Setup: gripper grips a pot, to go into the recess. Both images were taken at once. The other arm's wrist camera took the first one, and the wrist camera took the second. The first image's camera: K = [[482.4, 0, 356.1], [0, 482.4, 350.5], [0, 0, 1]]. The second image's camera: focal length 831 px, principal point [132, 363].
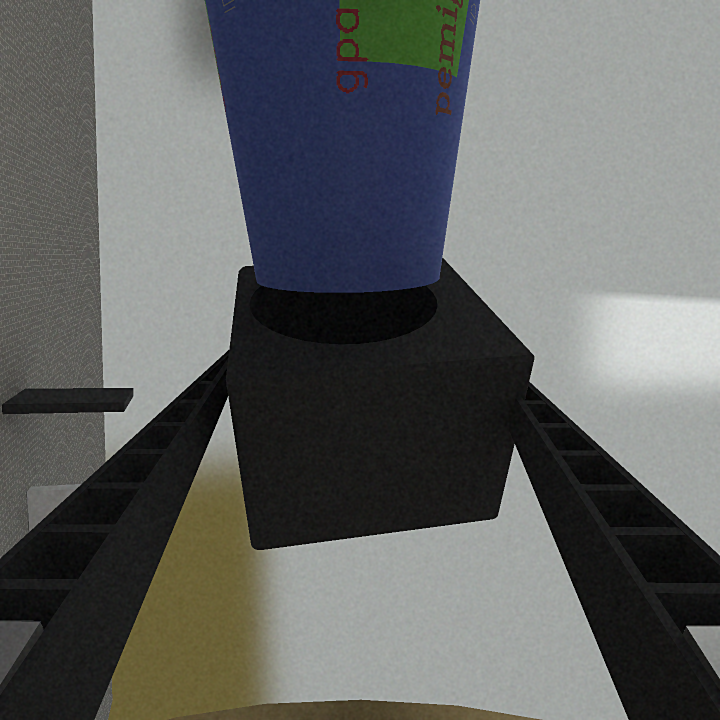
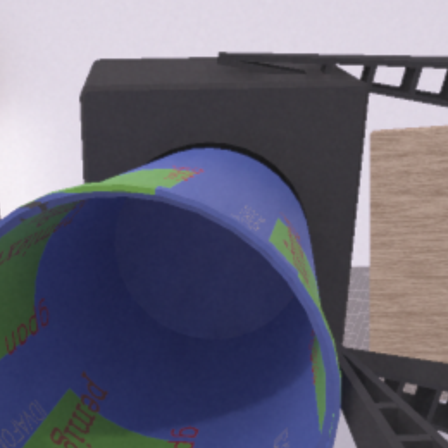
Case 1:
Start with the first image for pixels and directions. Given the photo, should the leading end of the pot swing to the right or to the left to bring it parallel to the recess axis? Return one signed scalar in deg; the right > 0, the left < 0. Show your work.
Leading end at [348, 277]
50 mm back along its center line: [344, 95]
If it were straight, that would be at [348, 91]
The difference has a component of 3.6 px to the left
At about 3.8 px/mm, that's 3.6 / 3.8 = 0.9 mm
Its rear end leans asin(0.9 / 50) = 1° that way, so its leading end points to the right
Final answer: -1
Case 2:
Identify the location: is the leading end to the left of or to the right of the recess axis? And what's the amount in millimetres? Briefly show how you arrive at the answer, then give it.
Leading end at [348, 277], recess at [343, 298]
Gap along the axis ≈ 6.8 mm
Pushed straight in, it lands at [348, 298]
Its miss has a component of 4.0 px to the right
Scale that way ≈ 3.21 px/mm
Offset = 4.0 / 3.21 = 1.2 mm
Final answer: Right, 1.2 mm
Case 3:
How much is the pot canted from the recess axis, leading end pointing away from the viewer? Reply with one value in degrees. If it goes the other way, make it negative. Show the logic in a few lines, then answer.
If it were straight, the pot would be seen about 68° from end-on
It's seen about 82° from end-on
Its rear end leans 82 - 68 = 14° away from the viewer, so its leading end points toward the viewer
Final answer: -14
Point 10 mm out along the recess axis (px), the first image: [343, 267]
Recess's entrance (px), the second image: [205, 245]
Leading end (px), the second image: [208, 249]
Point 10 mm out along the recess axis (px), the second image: [208, 257]
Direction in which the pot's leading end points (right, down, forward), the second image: [0.25, -0.42, 0.87]
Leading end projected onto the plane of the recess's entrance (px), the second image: [206, 241]
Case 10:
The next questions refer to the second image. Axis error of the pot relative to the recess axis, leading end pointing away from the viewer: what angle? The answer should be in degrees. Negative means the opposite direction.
4
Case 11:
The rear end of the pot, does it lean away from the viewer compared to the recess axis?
No
